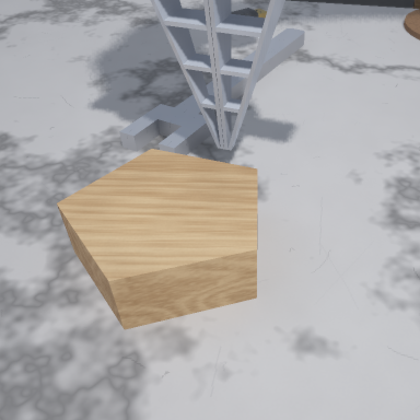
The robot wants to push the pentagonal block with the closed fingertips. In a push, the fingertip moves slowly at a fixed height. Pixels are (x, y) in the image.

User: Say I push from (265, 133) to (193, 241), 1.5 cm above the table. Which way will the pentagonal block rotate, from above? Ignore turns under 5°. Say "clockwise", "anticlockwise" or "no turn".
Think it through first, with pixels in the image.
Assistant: In the image, it goes mostly down.
The center of mass is at (172, 229). Projected to the push's height, it's at (171, 223).
The push's line passes right of the center of mass.
Pushing down, right of the center of mass, turns it clockwise.
Answer: clockwise
